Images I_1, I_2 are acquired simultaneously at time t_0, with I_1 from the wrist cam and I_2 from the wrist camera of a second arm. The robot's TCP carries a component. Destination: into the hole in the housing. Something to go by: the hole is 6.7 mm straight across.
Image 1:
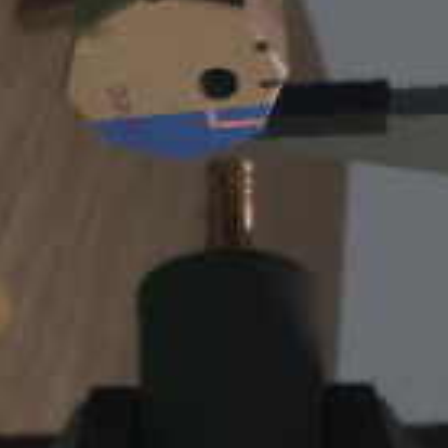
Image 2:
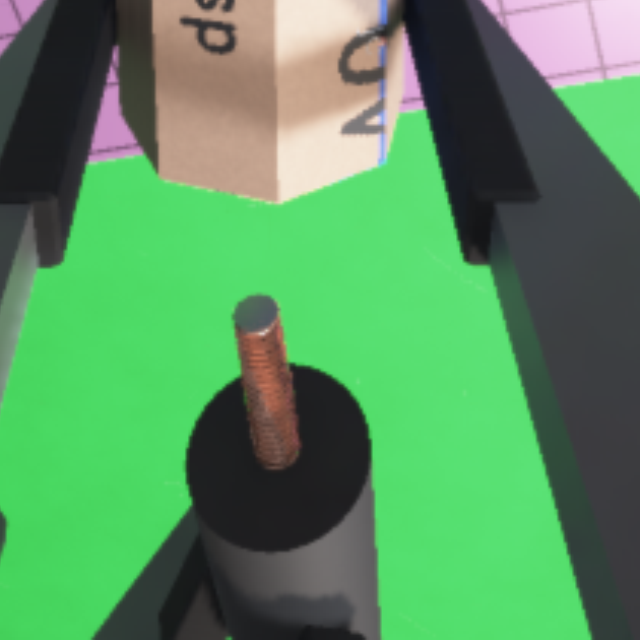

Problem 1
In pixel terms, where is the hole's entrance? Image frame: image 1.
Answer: (217, 84)

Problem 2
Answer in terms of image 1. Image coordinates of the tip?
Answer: (228, 168)

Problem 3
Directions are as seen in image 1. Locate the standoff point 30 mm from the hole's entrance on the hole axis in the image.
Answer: (216, 236)

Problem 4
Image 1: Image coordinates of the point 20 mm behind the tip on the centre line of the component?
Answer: (230, 299)

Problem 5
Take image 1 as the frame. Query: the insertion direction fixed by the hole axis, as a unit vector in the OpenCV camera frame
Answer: [0.01, -0.71, 0.70]

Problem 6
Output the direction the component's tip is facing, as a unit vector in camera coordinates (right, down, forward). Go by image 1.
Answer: [0.00, -0.79, 0.61]

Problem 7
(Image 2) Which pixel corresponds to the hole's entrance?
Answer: (275, 143)

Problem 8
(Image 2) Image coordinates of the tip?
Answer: (255, 312)

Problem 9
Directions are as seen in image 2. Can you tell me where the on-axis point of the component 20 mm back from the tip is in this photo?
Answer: (278, 450)

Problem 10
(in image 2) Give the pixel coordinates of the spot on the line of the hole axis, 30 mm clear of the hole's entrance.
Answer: (278, 362)

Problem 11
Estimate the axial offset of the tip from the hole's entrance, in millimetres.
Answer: 21

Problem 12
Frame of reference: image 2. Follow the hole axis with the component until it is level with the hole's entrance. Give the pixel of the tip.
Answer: (252, 156)

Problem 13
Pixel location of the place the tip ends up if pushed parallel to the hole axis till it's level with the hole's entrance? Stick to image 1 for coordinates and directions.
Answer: (228, 69)

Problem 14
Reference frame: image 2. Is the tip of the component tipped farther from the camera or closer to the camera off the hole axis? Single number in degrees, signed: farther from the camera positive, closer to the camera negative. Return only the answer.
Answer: -1

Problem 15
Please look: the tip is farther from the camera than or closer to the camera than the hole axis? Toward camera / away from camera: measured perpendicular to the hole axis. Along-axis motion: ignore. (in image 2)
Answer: closer

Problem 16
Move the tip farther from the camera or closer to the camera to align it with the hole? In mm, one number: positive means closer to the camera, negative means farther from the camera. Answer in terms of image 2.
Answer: -2

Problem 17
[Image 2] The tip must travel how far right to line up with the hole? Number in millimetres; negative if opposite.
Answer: +3

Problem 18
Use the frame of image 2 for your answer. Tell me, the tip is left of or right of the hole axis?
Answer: left

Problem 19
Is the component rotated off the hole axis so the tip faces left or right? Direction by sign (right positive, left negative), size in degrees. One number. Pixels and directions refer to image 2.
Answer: -7

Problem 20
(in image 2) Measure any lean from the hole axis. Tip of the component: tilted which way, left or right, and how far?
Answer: 7° to the left

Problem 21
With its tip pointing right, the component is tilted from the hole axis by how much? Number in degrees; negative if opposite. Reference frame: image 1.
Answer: -1
